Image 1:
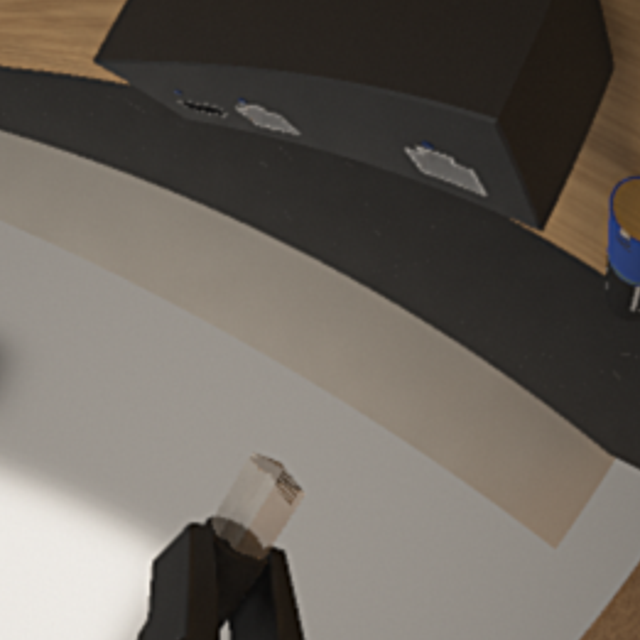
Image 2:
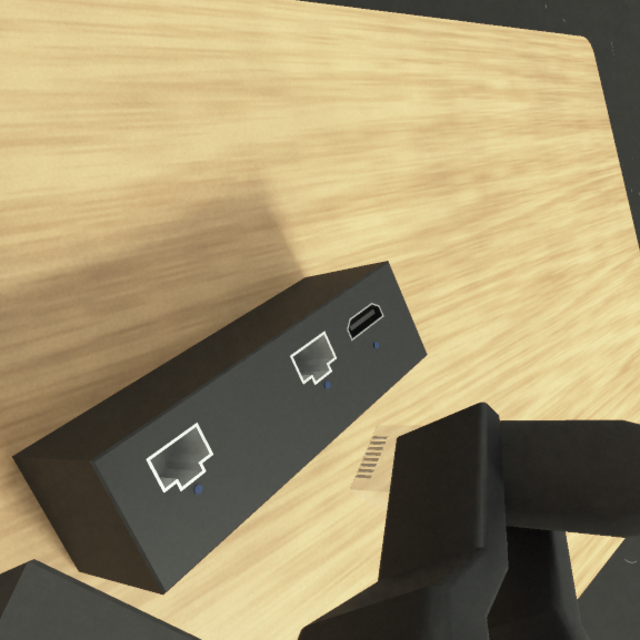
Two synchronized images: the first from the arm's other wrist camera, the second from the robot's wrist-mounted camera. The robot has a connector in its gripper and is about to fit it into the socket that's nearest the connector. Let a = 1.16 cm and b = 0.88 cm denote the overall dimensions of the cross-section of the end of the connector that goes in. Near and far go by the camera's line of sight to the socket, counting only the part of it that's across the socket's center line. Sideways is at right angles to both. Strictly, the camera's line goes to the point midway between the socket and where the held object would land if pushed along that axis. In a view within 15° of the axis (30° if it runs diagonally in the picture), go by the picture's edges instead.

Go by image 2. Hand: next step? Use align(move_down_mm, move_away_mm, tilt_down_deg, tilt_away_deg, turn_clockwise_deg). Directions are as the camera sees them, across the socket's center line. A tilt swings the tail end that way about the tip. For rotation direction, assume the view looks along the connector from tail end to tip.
align(-0.1, 0.1, 0, 0, 26)
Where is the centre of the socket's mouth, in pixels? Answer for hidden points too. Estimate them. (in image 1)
(446, 171)
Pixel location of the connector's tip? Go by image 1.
(279, 471)
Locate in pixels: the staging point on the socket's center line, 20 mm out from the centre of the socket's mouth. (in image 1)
(395, 267)
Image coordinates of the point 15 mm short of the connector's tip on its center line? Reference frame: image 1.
(238, 537)
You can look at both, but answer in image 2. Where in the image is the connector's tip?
(374, 465)
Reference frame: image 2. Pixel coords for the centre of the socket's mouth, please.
(180, 456)
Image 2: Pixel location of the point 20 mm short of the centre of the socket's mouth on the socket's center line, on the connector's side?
(233, 459)
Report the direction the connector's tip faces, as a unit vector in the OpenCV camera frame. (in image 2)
[-0.78, 0.16, 0.61]
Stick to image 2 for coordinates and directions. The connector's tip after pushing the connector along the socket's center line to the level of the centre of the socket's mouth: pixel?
(180, 457)
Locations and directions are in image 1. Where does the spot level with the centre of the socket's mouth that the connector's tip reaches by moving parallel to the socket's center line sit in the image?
(446, 171)
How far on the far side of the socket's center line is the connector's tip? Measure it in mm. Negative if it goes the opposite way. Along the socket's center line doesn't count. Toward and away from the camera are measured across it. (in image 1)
-0.1
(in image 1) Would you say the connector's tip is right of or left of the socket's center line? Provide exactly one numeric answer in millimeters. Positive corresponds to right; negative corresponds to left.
0.1
